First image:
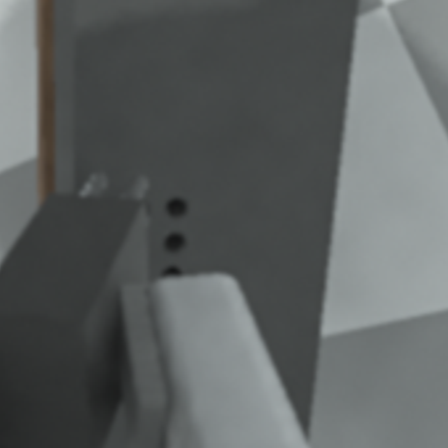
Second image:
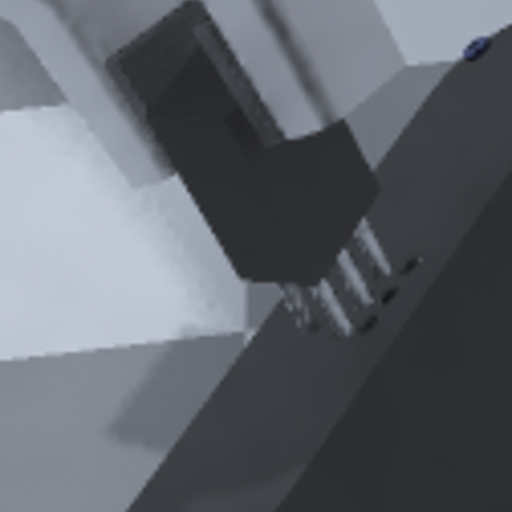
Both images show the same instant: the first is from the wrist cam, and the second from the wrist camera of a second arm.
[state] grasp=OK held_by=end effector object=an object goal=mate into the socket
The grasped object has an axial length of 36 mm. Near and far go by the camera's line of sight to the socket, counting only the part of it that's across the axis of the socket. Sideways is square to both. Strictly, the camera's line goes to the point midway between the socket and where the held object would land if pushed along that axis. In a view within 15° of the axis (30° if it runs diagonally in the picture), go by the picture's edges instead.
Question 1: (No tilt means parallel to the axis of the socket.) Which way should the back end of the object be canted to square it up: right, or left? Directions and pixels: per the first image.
It should be canted right.
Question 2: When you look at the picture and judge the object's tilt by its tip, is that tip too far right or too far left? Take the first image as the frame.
The tip is too far right.
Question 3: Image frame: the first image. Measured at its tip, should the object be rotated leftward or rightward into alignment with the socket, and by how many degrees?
Leftward, 19.5°
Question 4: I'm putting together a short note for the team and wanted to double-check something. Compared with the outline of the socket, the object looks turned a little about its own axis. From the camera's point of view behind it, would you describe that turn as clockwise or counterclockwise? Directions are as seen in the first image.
Counterclockwise
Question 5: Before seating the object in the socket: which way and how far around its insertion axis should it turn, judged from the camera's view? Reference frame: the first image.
clockwise 3.7°
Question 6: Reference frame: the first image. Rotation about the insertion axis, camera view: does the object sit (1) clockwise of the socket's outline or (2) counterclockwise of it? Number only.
2
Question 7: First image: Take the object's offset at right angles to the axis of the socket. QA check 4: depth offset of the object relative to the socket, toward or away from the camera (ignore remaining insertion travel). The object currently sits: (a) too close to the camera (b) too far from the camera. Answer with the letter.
a
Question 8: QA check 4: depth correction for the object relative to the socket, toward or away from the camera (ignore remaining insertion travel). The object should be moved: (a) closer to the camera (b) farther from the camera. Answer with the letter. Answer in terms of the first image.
b
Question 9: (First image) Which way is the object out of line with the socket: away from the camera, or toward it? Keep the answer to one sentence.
It is out of line toward the camera.
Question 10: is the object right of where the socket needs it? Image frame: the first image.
no
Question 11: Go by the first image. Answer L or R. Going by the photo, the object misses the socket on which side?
L
